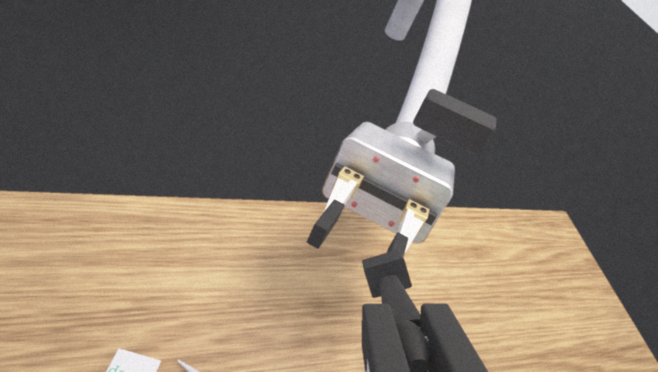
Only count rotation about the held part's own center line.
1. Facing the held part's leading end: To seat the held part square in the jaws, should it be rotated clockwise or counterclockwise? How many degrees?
Counterclockwise, 17.1 deg

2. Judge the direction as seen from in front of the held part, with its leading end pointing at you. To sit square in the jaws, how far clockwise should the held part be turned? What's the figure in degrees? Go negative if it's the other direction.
-17.1

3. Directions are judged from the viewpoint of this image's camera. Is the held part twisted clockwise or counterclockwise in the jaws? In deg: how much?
Counterclockwise, 17.1 deg
